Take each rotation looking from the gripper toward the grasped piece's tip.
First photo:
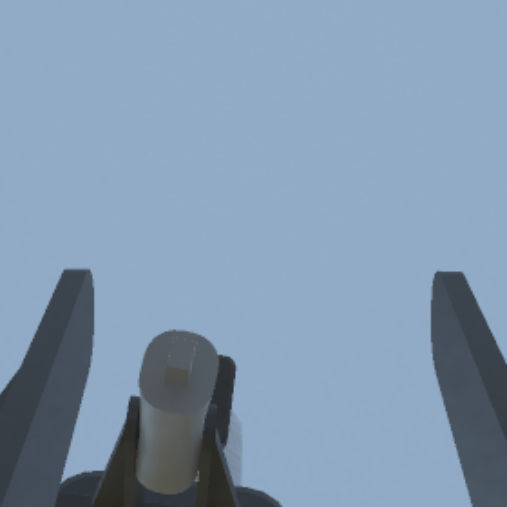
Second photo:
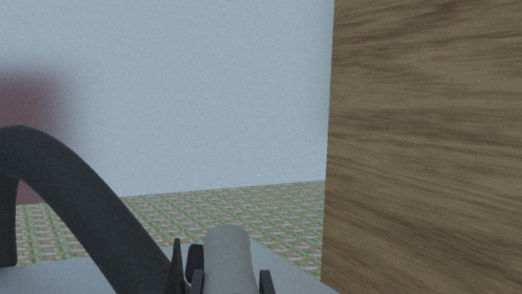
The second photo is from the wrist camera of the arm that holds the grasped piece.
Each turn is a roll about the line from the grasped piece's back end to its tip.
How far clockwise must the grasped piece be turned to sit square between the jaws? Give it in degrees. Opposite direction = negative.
5
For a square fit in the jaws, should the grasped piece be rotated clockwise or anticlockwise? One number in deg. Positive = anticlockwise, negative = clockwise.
-5
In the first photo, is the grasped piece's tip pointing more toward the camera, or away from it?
Toward
